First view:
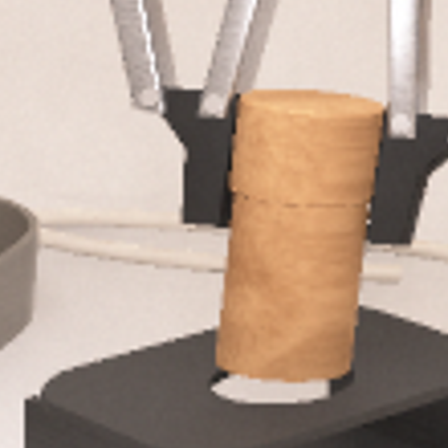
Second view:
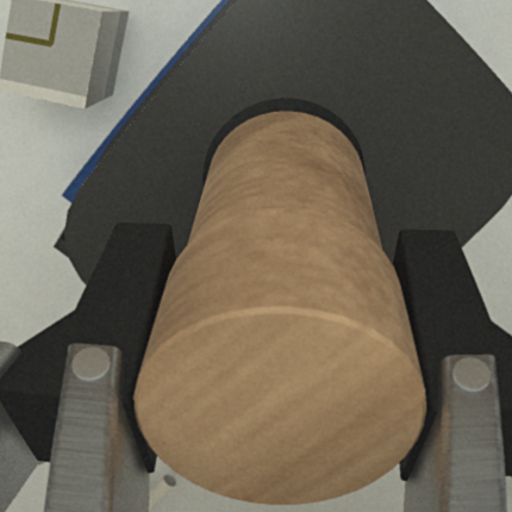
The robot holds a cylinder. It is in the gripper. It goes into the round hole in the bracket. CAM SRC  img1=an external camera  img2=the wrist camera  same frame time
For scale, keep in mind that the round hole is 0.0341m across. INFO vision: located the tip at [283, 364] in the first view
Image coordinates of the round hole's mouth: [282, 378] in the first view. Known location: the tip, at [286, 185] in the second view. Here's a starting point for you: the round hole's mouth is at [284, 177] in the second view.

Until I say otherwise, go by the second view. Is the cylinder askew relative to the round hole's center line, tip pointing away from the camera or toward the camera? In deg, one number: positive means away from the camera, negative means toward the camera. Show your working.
If it were straight, the cylinder would be seen about 21° from end-on
It's seen about 26° from end-on
Its tail end leans 26 - 21 = 5° away from the camera, so its tip points toward the camera
Final answer: -5
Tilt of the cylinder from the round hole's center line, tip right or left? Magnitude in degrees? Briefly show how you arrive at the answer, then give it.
Tip at [286, 185]
50 mm back along its center line: [282, 348]
If it were straight, that would be at [317, 321]
The difference has a component of 40.9 px left
At about 7.57 px/mm, that's 40.9 / 7.57 = 5.4 mm
Its tail end leans asin(5.4 / 50) = 6° that way, so its tip points right
Final answer: Right, 6 degrees
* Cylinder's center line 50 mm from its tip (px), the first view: [306, 158]
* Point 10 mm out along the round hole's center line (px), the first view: [283, 338]
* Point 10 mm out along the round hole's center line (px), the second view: [288, 195]
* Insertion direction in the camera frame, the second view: [-0.03, -0.40, 0.92]
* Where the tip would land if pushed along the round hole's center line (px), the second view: [284, 179]
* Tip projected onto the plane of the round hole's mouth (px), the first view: [283, 378]
